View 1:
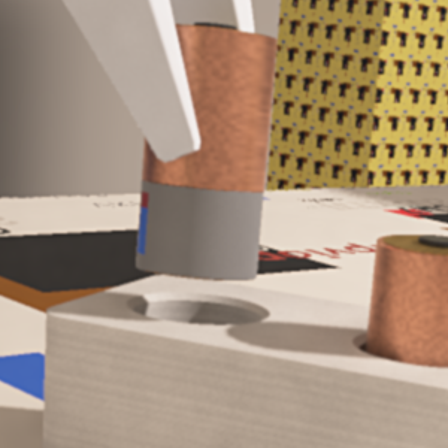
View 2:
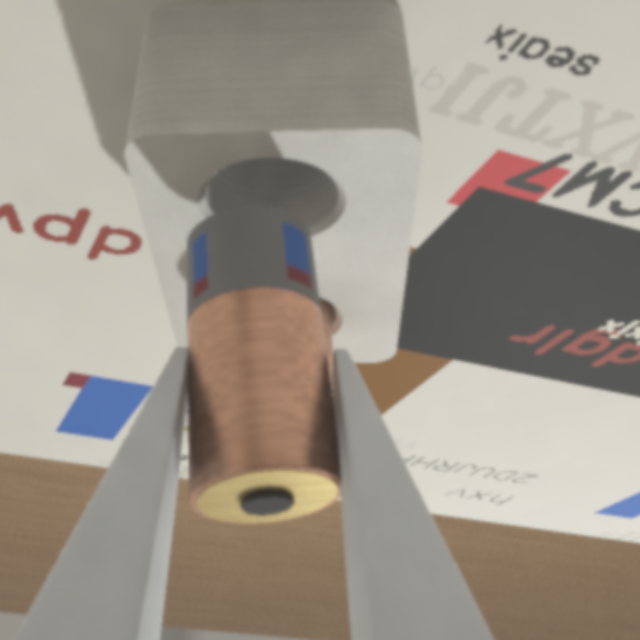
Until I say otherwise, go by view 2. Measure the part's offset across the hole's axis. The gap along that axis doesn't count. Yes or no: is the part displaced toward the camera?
No
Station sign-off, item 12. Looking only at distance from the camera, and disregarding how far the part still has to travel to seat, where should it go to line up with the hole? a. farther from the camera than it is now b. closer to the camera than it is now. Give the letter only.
b
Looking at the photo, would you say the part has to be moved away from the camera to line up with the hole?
No
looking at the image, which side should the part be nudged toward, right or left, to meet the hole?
right
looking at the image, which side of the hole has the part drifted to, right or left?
left
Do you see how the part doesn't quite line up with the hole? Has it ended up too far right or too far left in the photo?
It's ended up too far left.
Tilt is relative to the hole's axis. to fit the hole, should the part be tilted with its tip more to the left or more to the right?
right
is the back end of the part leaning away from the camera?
no
